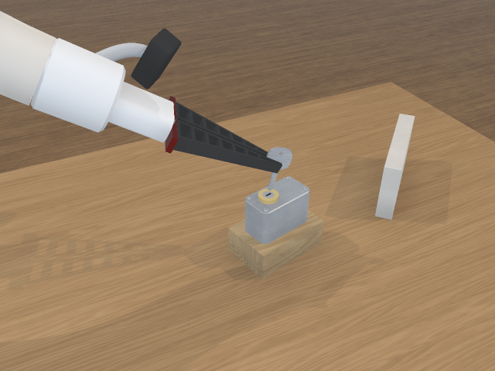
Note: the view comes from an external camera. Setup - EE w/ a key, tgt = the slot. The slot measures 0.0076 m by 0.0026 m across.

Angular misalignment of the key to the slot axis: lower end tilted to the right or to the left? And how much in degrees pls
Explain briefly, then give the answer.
Lower end at (269, 189)
50 mm back along its center line: (280, 154)
If it were straight, that would be at (270, 151)
The difference has a component of 10.0 px to the right
At about 0.94 px/mm, that's 10.0 / 0.94 = 10.6 mm
Its top leans asin(10.6 / 50) = 12° that way, so its lower end points to the left
Final answer: left, 12 degrees
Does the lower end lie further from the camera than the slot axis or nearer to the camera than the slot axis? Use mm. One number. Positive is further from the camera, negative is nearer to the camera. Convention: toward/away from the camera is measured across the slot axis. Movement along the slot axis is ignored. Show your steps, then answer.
Lower end at (269, 189), slot at (268, 194)
Gap along the axis ≈ 3.1 mm
Pushed straight in, it lands at (268, 191)
Its miss has a component of 2.7 px further from the camera
Scale that way ≈ 0.53 px/mm
Offset = 2.7 / 0.53 = 5.1 mm
Final answer: 5.1
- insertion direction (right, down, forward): [0.00, 0.81, 0.58]
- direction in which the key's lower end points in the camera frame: [-0.21, 0.76, 0.62]
